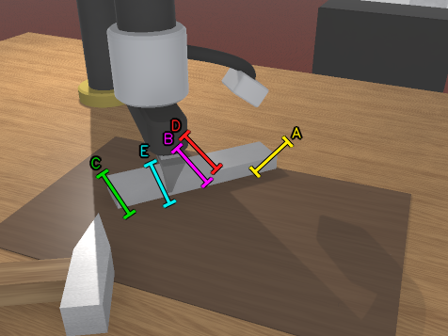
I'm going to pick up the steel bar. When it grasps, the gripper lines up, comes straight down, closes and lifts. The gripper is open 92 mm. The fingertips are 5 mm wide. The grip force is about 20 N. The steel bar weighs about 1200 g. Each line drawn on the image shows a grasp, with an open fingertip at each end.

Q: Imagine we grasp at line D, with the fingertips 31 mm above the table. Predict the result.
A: The fingers miss it, and close on air.
